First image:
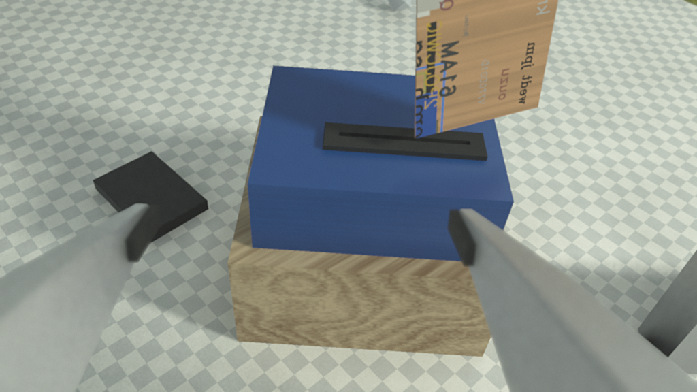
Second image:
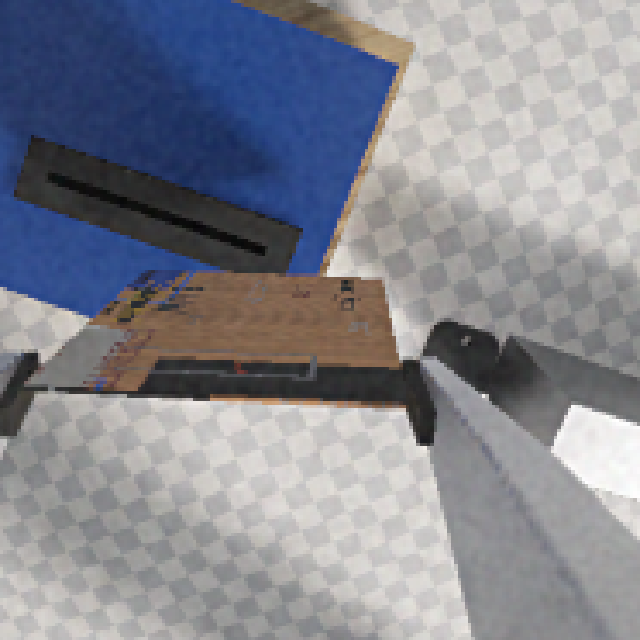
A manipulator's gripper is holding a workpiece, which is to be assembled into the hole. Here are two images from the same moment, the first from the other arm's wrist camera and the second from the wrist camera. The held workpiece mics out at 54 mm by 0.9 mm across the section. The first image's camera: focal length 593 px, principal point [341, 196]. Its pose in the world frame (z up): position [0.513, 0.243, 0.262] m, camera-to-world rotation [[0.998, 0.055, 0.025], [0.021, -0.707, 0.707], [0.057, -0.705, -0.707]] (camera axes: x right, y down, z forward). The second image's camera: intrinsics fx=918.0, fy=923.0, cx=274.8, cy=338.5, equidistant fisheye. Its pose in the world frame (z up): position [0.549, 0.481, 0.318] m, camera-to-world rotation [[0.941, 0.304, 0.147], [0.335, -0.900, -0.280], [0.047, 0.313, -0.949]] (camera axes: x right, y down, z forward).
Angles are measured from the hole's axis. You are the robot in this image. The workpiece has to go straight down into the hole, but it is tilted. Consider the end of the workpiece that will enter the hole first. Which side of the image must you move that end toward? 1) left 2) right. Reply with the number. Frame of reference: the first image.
1

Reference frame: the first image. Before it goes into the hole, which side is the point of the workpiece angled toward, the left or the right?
It's angled toward the right.

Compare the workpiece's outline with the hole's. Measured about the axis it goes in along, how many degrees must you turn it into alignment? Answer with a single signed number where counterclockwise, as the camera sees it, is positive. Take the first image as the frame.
-19 degrees
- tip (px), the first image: [477, 122]
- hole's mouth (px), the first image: [404, 138]
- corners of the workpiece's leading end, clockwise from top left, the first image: [417, 136], [533, 107], [534, 108], [418, 138]
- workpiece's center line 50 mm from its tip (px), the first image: [489, 6]
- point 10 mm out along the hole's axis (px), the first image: [408, 119]
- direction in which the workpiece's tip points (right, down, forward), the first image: [0.08, 0.71, 0.70]
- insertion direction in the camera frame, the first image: [-0.06, 0.71, 0.71]
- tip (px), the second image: [263, 275]
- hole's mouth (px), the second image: [156, 213]
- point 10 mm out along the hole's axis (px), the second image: [152, 221]
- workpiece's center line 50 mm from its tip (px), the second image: [238, 331]
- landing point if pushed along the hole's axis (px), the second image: [261, 262]
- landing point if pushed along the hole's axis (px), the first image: [470, 146]

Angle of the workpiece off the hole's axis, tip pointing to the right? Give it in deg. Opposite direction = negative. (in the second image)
7
